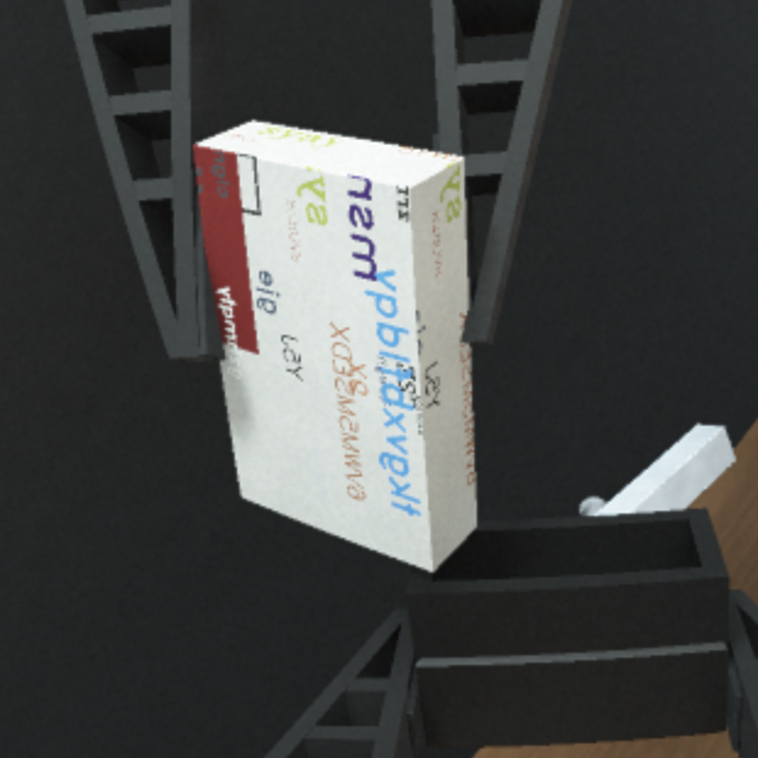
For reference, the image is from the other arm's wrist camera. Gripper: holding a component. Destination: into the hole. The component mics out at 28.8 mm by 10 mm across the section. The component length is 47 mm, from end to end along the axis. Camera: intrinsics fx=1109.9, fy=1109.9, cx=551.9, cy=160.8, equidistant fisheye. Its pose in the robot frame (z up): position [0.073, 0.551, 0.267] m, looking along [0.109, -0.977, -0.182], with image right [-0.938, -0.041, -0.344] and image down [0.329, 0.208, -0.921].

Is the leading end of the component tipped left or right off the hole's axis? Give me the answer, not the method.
Left

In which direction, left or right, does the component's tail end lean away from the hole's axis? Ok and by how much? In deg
Right, 2 deg
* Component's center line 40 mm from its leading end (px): [327, 211]

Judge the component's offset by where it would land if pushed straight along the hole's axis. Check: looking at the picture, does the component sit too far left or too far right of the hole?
Too far left

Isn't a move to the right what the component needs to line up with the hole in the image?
Yes

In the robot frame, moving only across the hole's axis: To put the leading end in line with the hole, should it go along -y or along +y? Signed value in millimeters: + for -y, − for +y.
-1.5
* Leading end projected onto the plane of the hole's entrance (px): [360, 545]

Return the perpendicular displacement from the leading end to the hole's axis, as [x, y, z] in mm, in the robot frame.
[-24.5, 1.5, -7.4]

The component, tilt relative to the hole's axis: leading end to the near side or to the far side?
Far side

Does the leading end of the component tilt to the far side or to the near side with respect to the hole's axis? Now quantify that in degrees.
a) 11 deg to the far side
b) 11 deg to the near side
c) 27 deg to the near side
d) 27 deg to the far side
a
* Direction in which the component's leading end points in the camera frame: [0.00, 0.95, 0.32]

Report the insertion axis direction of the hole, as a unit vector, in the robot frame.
[0.29, 0.06, -0.95]
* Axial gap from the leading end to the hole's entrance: 4.6 mm

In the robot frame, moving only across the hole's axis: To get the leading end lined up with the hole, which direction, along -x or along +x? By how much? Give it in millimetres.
-x, 24.5 mm

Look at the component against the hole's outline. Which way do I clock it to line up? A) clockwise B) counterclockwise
B

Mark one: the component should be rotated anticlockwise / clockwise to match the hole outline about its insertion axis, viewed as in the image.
anticlockwise
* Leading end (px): [355, 513]
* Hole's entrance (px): [565, 550]
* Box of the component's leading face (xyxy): [241, 460, 477, 573]

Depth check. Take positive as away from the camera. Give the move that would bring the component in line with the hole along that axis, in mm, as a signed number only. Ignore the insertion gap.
-5.6

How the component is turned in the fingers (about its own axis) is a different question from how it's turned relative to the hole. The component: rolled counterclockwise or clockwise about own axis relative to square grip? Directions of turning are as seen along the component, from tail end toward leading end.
Clockwise
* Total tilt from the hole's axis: 11 deg
